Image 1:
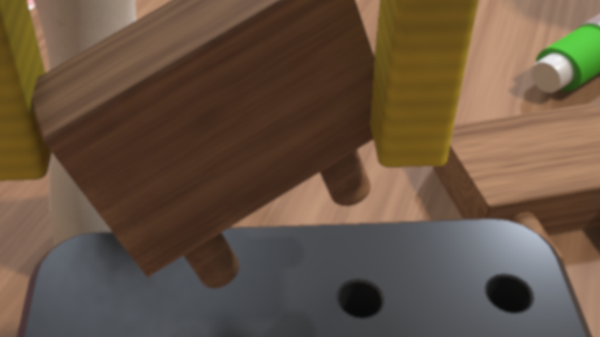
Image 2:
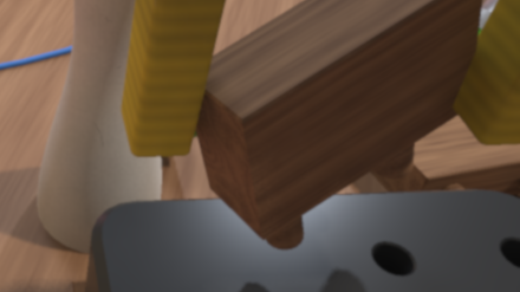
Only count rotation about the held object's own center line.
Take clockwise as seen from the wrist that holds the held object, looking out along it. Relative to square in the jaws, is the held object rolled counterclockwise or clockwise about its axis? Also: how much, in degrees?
counterclockwise, 23°
